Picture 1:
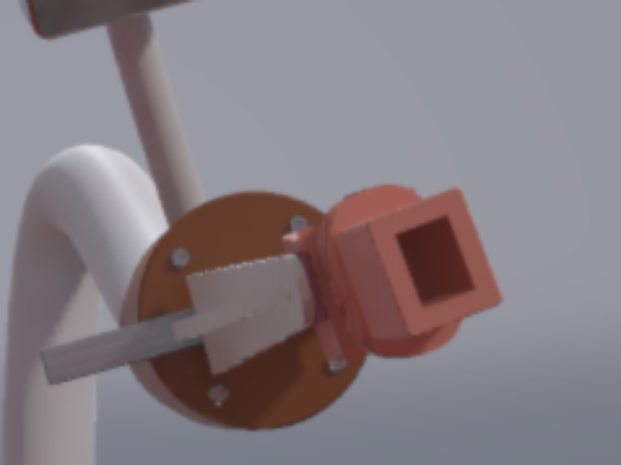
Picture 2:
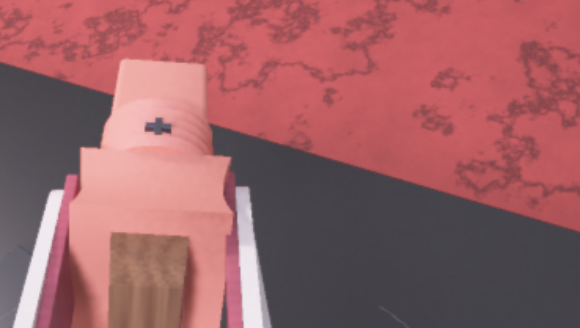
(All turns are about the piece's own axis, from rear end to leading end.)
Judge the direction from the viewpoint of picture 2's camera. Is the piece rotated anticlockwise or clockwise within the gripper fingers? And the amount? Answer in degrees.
clockwise, 5.5 degrees
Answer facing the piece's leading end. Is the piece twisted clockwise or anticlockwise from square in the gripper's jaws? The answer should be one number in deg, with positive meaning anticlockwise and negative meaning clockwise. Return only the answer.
5.5
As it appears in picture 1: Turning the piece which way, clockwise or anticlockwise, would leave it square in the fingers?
clockwise
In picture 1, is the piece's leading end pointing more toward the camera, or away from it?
toward
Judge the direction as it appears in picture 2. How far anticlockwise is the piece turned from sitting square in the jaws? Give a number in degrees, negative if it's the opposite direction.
-5.5
